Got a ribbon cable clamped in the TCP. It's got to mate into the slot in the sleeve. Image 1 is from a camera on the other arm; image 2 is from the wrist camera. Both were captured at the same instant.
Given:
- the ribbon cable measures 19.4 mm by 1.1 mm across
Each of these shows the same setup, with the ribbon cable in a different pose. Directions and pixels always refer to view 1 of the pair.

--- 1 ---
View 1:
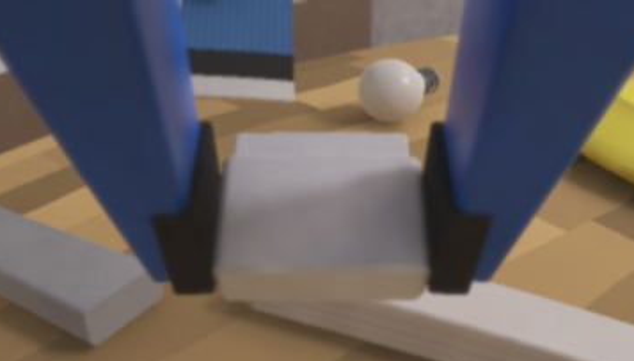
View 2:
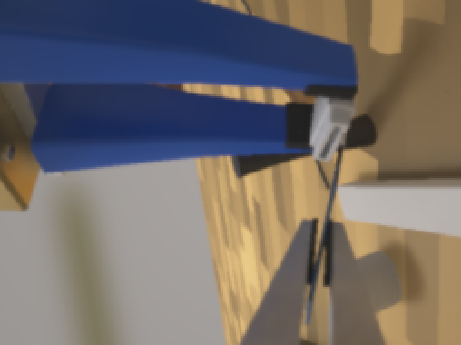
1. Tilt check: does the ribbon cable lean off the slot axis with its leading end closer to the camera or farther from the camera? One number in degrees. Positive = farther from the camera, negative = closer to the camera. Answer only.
7

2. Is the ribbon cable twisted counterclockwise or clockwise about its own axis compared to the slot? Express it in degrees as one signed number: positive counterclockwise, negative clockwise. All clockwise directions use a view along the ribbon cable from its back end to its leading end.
12

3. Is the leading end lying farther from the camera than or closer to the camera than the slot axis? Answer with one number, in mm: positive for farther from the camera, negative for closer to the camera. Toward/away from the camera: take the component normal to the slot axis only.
1.7
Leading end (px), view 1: [232, 98]
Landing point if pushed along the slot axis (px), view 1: [227, 148]
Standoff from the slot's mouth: 10.4 mm

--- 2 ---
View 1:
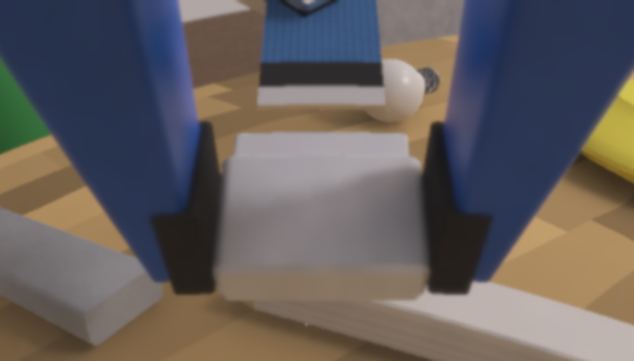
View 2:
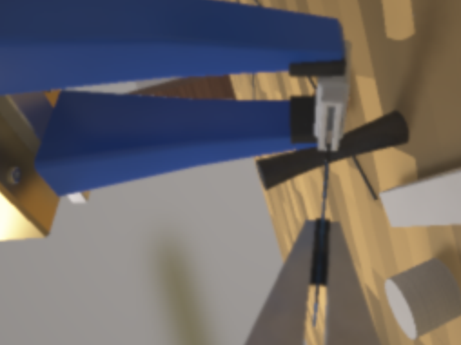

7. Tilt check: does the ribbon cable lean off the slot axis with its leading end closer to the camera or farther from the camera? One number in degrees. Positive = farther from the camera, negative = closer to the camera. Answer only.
0

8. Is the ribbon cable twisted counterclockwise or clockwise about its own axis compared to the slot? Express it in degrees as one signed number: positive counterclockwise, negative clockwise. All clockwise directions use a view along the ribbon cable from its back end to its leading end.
0

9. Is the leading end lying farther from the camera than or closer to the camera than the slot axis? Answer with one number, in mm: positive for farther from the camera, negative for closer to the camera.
0.0
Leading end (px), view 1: [321, 106]
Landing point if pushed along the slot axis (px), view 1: [321, 144]
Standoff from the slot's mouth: 7.8 mm

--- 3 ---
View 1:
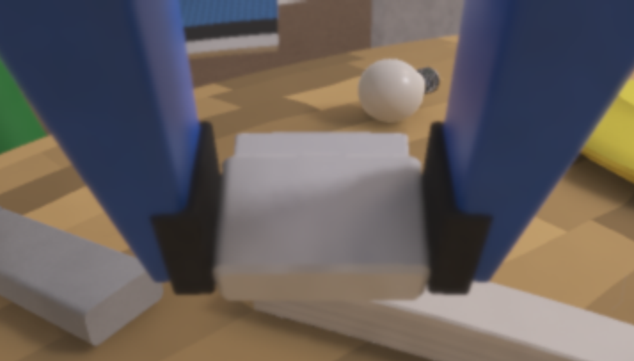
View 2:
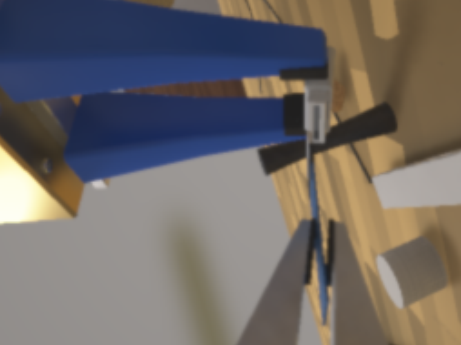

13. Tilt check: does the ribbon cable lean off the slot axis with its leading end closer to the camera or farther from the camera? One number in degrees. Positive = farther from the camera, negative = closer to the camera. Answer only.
-11

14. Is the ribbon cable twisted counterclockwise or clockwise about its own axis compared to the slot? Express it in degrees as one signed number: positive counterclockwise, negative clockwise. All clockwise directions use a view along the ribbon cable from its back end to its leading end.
-1
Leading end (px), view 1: [218, 53]
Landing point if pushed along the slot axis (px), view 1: [206, 144]
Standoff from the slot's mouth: 20.6 mm

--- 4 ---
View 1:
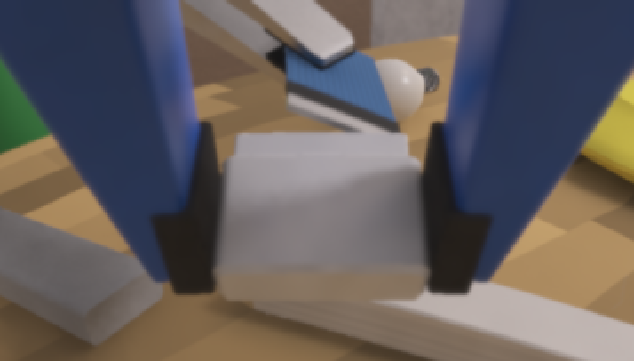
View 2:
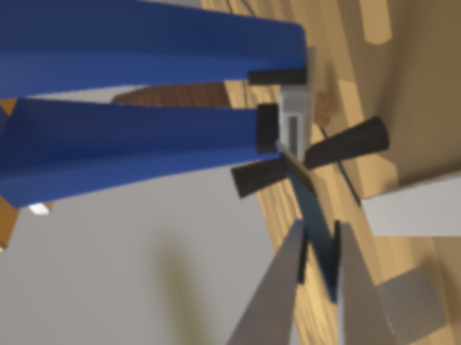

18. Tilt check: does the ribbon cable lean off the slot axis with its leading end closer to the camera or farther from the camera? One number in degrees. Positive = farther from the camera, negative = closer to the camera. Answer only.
-23

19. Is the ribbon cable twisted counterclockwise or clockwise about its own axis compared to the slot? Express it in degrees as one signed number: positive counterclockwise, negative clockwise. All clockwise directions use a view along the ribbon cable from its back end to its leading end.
25

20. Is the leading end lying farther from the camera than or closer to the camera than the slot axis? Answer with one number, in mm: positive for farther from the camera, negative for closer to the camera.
0.1
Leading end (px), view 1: [348, 129]
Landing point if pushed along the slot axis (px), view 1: [348, 144]
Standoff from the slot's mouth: 3.0 mm
